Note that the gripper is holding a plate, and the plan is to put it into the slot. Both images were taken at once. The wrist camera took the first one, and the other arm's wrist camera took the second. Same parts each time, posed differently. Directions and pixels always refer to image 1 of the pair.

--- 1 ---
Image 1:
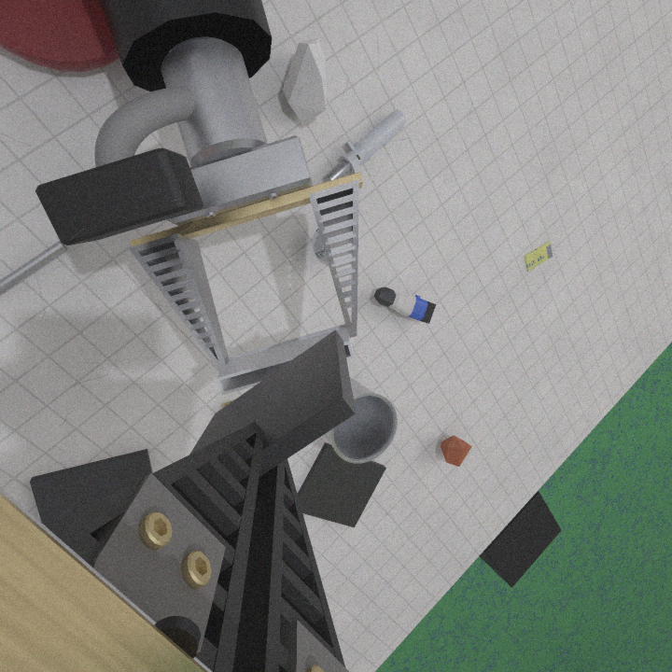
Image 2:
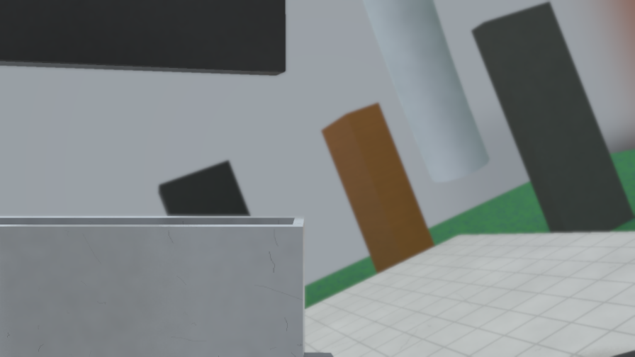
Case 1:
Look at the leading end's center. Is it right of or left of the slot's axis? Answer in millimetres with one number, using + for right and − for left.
-1.9

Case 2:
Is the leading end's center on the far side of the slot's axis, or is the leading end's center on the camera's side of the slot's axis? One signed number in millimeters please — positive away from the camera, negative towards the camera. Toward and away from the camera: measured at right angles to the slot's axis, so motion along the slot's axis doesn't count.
-3.3

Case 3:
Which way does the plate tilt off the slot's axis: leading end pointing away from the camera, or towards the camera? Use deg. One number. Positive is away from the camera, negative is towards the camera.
0

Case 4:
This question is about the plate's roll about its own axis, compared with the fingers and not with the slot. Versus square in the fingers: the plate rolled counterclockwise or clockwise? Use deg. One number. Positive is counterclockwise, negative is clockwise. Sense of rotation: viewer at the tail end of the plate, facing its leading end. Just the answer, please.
0
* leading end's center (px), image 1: (278, 377)
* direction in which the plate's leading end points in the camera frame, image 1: [-0.03, -0.24, 0.97]

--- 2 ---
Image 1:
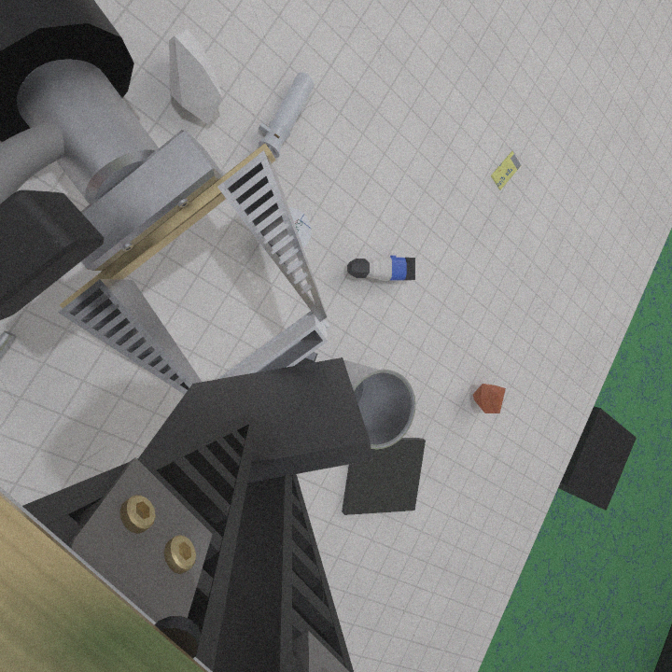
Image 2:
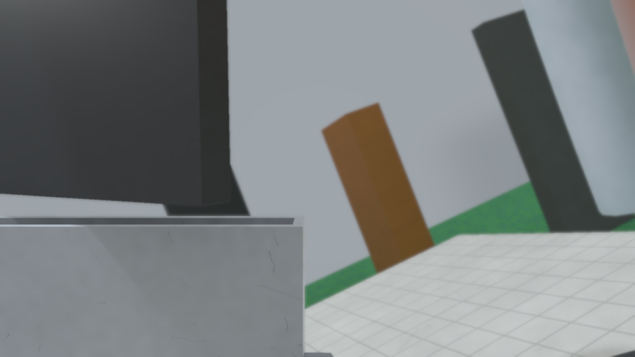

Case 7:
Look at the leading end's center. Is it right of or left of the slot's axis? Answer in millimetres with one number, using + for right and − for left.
+4.0

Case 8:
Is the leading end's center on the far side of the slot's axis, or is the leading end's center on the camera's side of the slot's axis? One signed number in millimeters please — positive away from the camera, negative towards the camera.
-3.6

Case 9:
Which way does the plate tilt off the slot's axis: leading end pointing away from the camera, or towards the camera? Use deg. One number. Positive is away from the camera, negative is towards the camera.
0

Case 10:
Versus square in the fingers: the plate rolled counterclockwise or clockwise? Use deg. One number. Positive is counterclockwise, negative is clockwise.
-26
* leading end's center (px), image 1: (269, 376)
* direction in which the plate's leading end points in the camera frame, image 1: [-0.08, -0.25, 0.97]
